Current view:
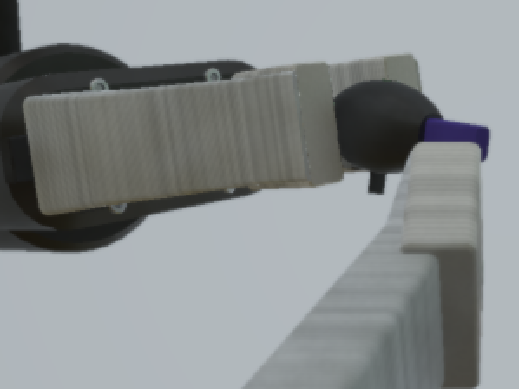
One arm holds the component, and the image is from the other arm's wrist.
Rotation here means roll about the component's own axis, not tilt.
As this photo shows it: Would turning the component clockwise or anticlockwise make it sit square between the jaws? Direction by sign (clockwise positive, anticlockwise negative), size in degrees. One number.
-11
